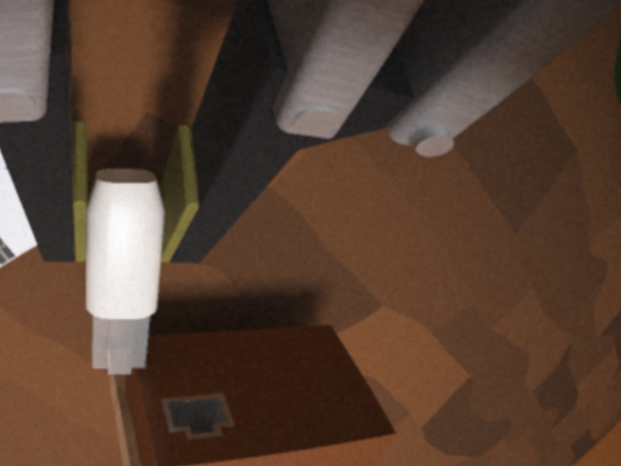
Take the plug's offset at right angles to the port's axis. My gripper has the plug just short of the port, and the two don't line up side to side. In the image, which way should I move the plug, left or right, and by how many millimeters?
Right, 19.1 mm
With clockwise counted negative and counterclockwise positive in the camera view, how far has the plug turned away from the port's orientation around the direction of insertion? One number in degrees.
-5°
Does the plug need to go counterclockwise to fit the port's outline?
Yes
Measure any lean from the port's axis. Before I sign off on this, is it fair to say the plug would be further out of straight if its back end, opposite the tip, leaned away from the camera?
Yes
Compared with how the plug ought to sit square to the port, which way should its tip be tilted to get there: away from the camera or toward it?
Away from the camera
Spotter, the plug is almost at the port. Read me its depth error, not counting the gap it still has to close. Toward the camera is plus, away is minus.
-11.2 mm
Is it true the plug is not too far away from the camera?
No
